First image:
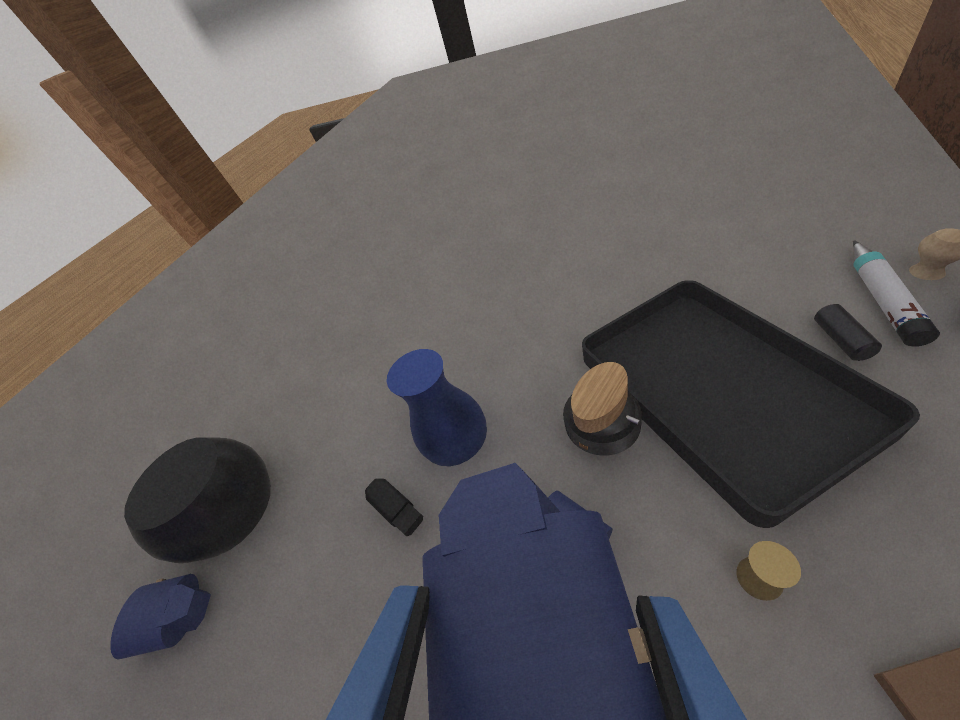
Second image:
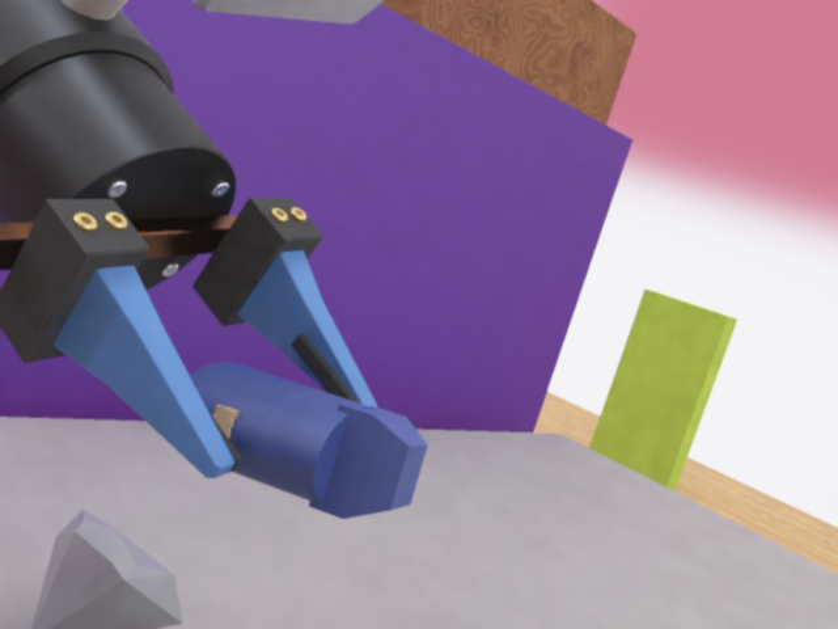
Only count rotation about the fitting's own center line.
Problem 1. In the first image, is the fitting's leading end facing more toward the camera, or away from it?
away
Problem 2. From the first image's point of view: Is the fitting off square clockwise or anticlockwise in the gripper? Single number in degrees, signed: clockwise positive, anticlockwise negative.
-18
